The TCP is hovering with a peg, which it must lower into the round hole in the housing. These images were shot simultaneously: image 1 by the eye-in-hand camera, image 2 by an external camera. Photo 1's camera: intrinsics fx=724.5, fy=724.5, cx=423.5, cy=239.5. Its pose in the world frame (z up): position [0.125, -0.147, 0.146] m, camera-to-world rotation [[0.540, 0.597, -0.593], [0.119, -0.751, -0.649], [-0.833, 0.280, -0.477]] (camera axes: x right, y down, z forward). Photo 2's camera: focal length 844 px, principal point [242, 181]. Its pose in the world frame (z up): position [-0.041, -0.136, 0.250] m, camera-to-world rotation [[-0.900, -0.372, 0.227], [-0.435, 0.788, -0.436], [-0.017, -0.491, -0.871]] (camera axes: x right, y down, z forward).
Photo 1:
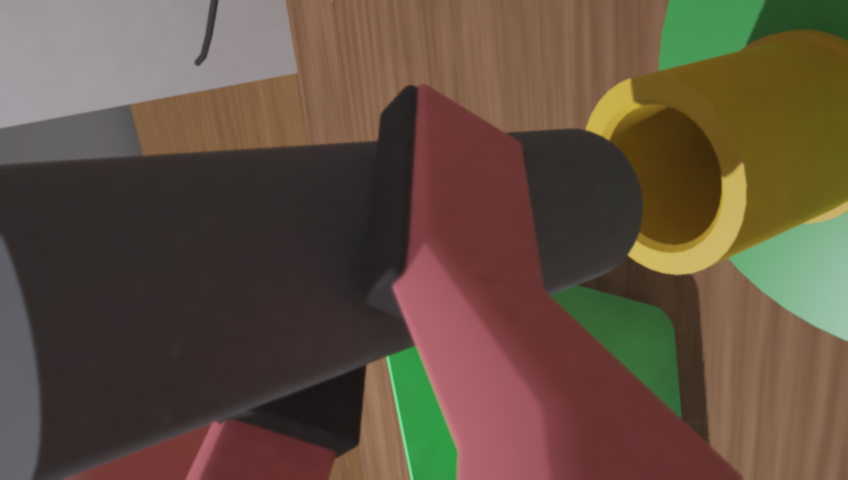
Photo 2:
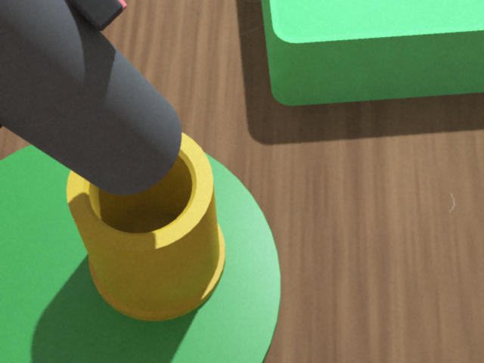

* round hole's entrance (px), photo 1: [654, 177]
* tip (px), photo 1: [571, 205]
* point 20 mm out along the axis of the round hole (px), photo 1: [590, 200]
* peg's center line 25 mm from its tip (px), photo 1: [501, 220]
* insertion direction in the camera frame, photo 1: [0.83, -0.28, 0.48]
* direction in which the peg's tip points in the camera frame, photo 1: [0.66, -0.15, 0.74]
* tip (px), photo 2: [129, 142]
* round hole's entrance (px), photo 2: [140, 184]
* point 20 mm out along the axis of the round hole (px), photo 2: [131, 151]
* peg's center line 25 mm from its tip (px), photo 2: [90, 109]
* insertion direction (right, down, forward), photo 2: [0.02, 0.49, 0.87]
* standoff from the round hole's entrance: 25.4 mm
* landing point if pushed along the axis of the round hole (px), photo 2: [140, 185]
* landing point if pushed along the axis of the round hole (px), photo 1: [654, 176]

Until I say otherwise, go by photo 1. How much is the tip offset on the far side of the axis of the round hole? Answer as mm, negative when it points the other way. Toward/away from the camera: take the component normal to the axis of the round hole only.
0.1

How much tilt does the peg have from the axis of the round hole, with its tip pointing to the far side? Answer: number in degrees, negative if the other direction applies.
19.2

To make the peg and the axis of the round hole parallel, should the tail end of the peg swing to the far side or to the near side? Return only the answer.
far side

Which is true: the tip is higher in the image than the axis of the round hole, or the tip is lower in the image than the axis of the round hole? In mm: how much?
0.4 mm higher

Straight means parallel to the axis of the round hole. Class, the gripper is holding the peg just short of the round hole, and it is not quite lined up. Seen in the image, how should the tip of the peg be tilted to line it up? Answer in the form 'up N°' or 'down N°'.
up 3.6°

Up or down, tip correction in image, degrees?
Up 3.6°
